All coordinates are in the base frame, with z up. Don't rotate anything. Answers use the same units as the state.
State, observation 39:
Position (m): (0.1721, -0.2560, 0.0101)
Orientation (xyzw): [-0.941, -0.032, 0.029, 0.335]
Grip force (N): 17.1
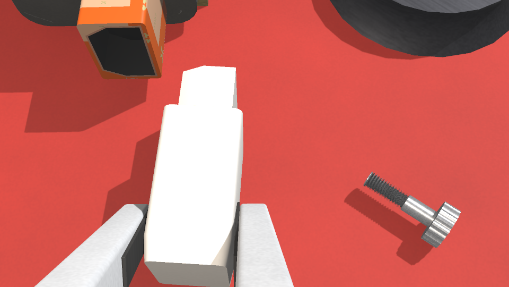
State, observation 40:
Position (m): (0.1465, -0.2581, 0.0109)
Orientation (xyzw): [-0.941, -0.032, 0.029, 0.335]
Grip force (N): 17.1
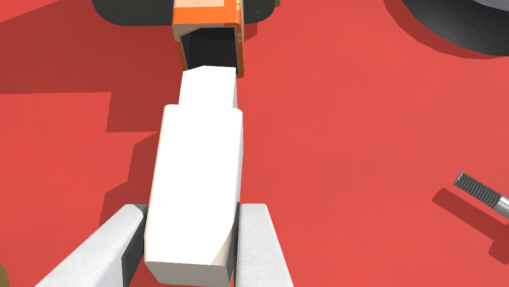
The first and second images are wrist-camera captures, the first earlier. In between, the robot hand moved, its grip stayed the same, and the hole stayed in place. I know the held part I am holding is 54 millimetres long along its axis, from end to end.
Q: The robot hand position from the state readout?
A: (0.1465, -0.2581, 0.0109)
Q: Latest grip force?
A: 17.1 N
